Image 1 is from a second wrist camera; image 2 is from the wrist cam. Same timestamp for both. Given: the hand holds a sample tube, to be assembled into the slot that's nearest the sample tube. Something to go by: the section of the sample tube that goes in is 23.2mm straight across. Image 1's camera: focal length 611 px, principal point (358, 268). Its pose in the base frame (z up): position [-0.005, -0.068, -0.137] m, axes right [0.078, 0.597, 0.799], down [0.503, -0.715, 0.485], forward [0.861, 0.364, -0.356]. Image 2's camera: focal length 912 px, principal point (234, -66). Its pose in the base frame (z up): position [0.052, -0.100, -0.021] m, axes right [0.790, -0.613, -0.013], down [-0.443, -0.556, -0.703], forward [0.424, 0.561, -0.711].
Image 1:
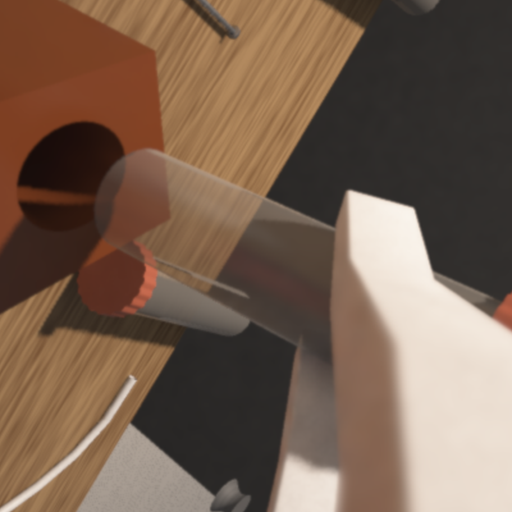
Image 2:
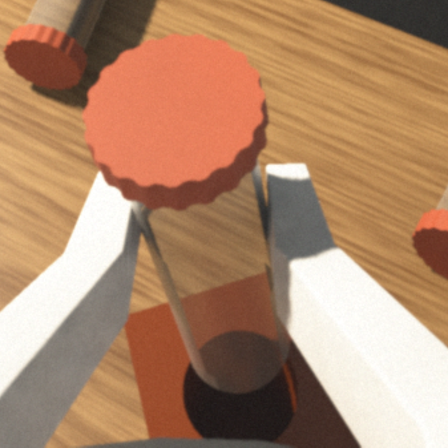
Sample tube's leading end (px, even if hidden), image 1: (135, 198)
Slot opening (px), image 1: (75, 178)
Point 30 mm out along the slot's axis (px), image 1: (169, 242)
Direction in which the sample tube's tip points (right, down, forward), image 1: [-0.84, -0.39, 0.38]
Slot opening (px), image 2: (240, 389)
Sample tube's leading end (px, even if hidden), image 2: (239, 340)
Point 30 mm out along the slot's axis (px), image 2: (239, 338)
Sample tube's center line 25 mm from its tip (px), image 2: (225, 291)
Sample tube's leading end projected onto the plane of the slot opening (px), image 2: (239, 361)
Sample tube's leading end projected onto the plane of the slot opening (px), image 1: (99, 174)

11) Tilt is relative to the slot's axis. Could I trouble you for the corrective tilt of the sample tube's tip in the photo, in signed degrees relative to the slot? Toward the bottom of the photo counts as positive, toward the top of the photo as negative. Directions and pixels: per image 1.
-5.7°

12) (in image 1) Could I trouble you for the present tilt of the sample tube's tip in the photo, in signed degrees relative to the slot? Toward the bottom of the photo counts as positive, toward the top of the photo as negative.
+5.7°

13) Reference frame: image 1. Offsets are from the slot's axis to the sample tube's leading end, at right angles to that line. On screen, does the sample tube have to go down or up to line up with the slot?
Down

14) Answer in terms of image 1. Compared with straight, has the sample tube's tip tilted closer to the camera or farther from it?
Farther from the camera.

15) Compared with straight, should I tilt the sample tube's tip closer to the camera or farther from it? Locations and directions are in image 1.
Closer to the camera.

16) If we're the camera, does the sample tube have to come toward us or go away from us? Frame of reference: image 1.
toward us

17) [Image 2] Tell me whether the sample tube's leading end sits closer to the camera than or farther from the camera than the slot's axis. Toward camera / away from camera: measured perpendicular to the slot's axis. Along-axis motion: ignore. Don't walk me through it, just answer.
Farther

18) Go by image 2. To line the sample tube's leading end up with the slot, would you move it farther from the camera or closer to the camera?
Closer
